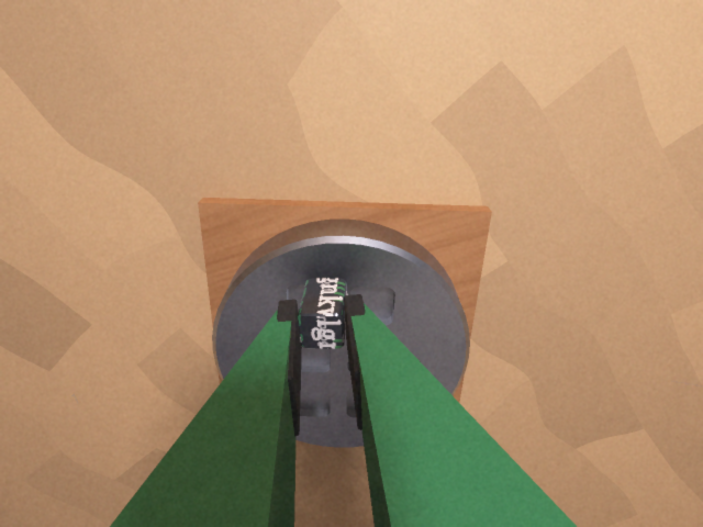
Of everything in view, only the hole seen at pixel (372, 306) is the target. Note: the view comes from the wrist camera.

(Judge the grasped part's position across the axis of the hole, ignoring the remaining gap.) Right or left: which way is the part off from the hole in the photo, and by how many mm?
Left, 16.2 mm
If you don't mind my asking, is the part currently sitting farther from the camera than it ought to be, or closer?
closer
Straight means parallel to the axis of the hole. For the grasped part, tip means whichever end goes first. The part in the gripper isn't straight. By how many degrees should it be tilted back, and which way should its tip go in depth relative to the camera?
6°, tip away from the camera
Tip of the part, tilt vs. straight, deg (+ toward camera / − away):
6°
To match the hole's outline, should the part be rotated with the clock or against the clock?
with
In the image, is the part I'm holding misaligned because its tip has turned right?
Yes
